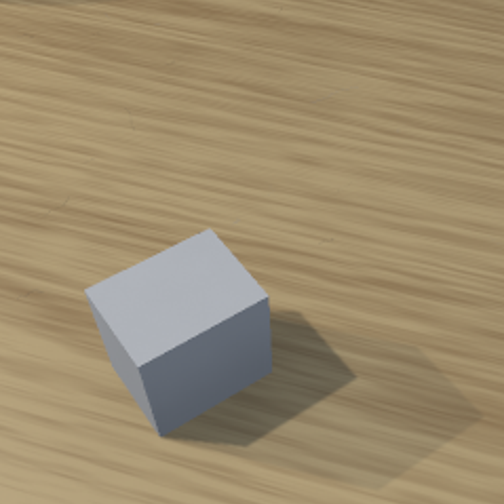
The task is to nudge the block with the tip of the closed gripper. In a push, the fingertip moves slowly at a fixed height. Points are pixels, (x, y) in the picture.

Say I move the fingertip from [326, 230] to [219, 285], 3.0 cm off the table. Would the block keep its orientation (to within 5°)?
Yes
